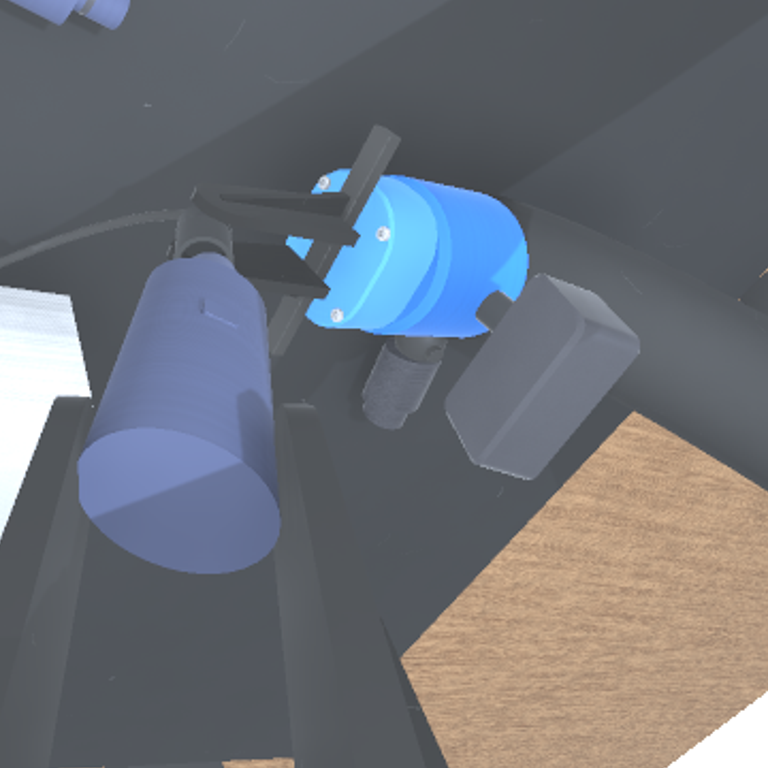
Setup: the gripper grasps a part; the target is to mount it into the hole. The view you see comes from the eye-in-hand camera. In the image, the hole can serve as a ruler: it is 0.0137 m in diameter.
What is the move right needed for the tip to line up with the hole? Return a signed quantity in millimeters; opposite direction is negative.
-1.4
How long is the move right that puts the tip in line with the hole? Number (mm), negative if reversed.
-1.4
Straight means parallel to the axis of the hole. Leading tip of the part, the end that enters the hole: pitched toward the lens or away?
Away
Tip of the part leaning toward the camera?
No
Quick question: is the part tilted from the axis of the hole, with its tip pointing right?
yes
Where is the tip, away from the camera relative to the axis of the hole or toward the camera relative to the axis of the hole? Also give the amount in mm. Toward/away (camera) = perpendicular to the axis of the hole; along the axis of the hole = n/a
toward, 20.9 mm
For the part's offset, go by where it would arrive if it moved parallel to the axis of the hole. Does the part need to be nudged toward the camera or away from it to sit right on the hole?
Away from it
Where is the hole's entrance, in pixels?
[203, 263]
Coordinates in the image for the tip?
[209, 278]
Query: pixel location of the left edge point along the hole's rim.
[180, 264]
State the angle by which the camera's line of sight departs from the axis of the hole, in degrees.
25°
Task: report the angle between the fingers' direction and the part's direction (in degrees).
8°
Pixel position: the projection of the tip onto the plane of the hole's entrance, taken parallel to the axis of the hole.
[208, 196]
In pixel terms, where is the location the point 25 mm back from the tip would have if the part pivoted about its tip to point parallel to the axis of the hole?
[210, 337]
